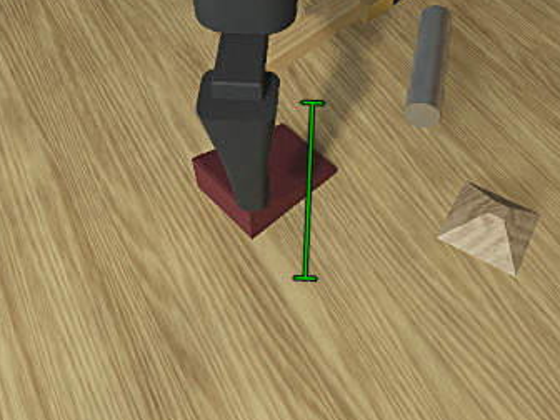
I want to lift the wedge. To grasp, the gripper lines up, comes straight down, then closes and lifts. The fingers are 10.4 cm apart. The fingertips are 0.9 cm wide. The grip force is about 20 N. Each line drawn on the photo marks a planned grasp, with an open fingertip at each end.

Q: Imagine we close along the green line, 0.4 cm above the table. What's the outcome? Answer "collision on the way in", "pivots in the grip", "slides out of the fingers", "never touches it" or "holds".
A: slides out of the fingers
